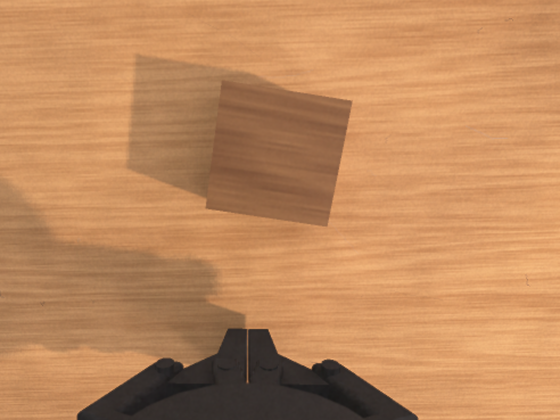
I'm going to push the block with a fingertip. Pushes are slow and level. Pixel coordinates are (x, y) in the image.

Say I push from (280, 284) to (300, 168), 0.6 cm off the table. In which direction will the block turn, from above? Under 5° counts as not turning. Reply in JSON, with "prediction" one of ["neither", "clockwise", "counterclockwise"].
{"prediction": "counterclockwise"}
